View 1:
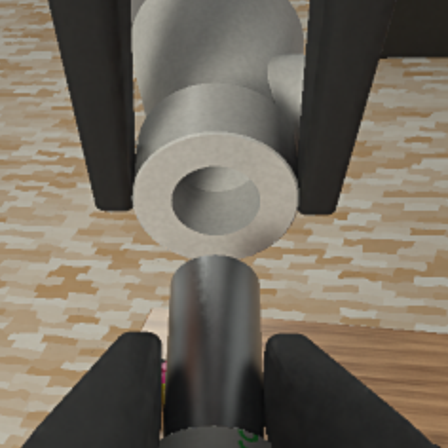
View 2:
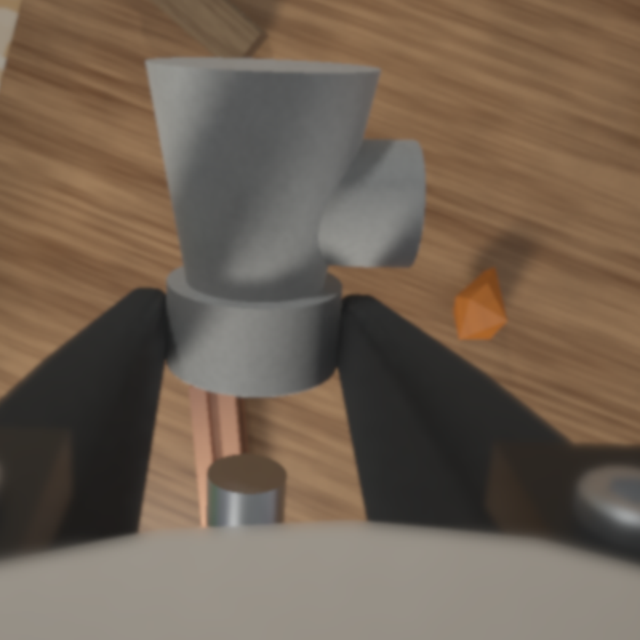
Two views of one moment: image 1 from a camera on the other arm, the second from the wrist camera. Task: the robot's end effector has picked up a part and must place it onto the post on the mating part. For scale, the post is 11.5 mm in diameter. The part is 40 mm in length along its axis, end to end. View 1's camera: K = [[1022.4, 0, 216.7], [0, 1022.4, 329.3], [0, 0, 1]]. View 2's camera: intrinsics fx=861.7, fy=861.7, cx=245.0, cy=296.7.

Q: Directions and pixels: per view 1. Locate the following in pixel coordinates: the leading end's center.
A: [215, 201]
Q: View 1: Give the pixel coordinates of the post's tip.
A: [215, 287]
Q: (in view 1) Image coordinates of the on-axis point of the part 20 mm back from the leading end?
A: [216, 117]
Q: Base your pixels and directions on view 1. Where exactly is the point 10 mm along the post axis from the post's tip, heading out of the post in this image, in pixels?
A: [215, 236]
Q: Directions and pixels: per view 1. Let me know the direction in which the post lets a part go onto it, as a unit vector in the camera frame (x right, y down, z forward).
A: [-0.01, 0.73, -0.68]
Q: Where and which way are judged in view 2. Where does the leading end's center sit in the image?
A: [251, 362]
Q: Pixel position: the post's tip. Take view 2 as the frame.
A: [246, 473]
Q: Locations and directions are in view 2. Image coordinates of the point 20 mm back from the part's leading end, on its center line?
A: [257, 219]
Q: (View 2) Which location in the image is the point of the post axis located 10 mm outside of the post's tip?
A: [249, 409]
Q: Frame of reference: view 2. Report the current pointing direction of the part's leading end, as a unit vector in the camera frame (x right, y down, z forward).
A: [-0.03, 0.95, 0.31]
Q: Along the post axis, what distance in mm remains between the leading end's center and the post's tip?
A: 17 mm
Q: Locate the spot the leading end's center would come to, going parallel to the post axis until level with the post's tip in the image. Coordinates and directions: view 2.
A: [246, 473]
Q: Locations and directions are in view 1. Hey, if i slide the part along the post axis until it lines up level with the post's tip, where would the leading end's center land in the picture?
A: [215, 287]
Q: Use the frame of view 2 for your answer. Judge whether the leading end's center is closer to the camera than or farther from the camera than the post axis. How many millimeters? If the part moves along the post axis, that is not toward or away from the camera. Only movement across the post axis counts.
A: 0 mm
